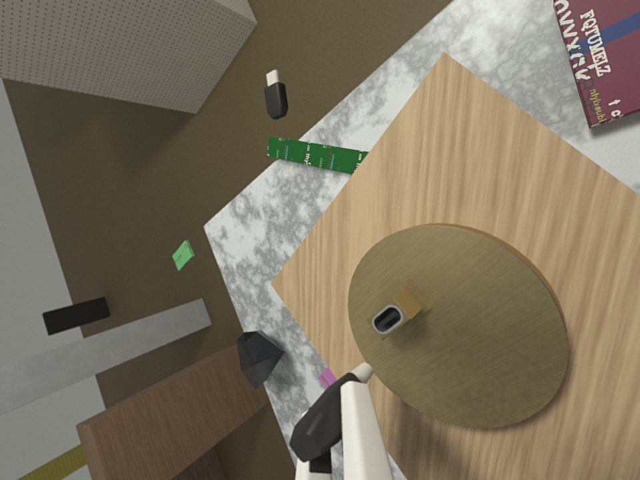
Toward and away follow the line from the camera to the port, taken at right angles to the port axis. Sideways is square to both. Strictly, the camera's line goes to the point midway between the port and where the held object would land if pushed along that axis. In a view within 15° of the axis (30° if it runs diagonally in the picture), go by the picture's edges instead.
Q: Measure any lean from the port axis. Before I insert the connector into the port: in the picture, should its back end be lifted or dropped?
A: Lifted
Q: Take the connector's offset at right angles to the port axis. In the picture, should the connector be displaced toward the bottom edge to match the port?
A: No
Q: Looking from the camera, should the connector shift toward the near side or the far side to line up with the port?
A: Near side
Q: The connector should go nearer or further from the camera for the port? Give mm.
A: Nearer, 21.9 mm.
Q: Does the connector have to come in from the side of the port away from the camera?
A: Yes
